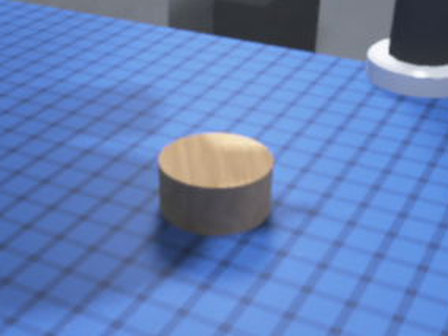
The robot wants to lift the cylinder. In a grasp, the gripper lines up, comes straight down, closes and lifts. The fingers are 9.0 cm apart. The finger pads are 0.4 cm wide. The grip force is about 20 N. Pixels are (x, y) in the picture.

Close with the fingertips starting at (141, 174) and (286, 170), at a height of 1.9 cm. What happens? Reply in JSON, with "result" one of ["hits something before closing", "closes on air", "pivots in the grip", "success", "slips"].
{"result": "success"}
